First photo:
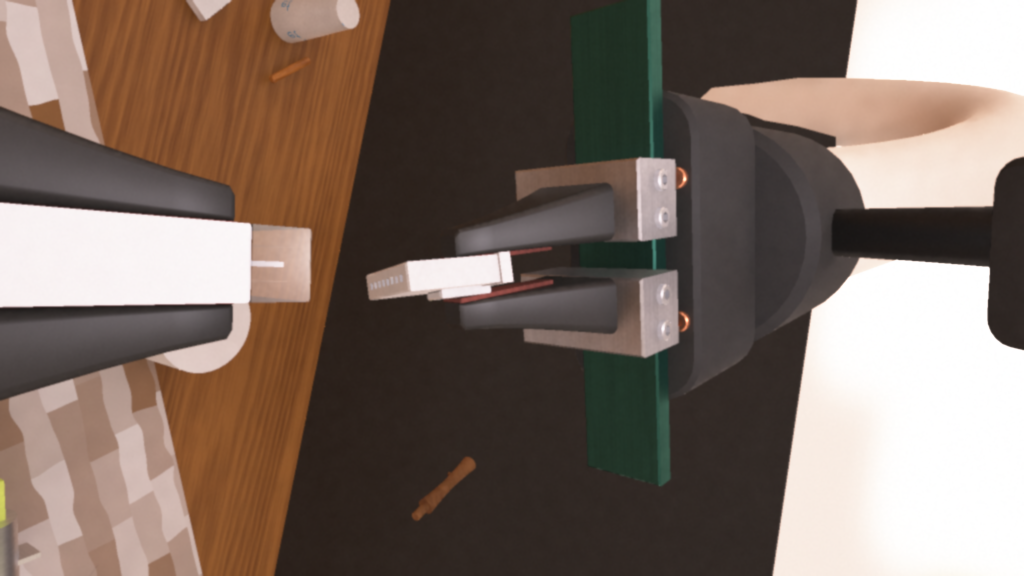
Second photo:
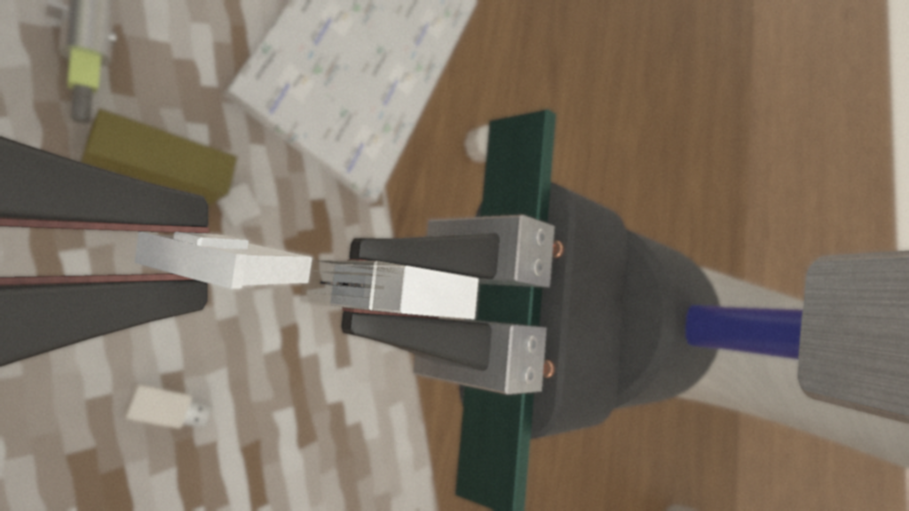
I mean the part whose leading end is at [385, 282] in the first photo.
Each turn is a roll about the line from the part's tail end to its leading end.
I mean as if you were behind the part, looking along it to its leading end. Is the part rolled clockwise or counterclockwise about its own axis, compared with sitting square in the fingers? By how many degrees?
Clockwise, 10°

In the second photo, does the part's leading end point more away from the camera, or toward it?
Away

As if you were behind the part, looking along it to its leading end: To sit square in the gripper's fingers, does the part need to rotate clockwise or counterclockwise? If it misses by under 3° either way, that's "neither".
Counterclockwise

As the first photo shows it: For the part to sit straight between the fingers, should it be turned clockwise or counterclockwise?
Clockwise

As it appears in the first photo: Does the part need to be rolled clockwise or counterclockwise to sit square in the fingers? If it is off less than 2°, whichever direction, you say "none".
Clockwise
